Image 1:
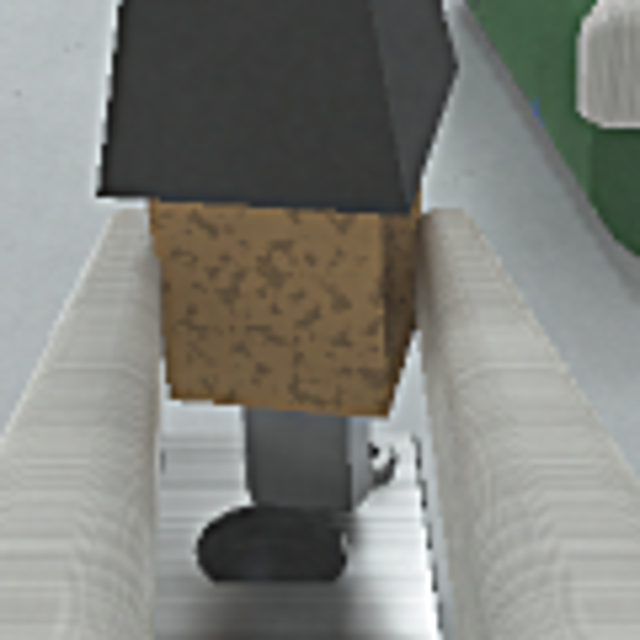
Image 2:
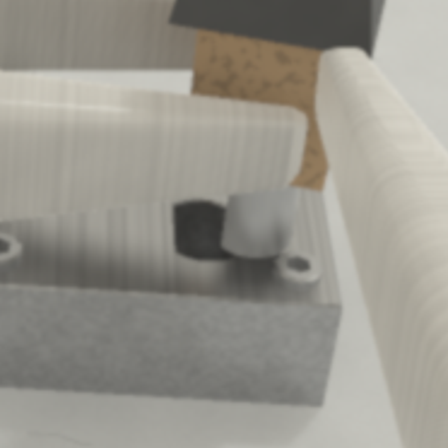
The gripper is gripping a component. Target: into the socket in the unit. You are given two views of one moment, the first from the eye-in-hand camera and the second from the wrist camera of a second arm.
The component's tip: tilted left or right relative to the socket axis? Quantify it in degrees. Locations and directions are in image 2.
right, 1 deg

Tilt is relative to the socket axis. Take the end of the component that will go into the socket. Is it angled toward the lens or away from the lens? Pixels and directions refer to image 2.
Toward the lens

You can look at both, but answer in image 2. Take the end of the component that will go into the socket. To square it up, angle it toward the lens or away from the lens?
Away from the lens

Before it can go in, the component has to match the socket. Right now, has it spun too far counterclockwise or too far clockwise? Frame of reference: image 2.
clockwise

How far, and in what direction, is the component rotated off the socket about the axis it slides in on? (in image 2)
14 degrees clockwise

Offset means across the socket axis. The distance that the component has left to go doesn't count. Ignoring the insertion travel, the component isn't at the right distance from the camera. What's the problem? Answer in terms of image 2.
It's too close to the camera.

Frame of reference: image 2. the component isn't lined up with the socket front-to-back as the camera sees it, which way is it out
forward, toward the camera

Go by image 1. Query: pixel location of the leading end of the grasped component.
x=309, y=486

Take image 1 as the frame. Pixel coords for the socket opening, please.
x=272, y=550

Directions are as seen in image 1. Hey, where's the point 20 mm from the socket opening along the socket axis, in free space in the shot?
x=275, y=358

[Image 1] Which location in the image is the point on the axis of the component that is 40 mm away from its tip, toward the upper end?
x=281, y=80

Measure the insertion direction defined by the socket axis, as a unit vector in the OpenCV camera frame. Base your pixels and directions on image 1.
[0.00, 0.86, 0.52]

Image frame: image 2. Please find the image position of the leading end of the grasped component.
x=250, y=234

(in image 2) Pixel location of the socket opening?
x=204, y=229

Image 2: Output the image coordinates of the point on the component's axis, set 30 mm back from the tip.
x=278, y=36

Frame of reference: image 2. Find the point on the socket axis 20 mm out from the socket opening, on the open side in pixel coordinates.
x=220, y=109

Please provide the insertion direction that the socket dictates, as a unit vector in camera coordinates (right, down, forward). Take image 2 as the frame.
[-0.04, 0.82, 0.57]

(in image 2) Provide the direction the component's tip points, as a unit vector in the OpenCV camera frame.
[-0.04, 0.86, 0.50]

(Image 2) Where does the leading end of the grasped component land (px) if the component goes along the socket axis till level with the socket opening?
x=248, y=248

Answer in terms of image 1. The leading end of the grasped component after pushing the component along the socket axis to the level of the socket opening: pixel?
x=309, y=509
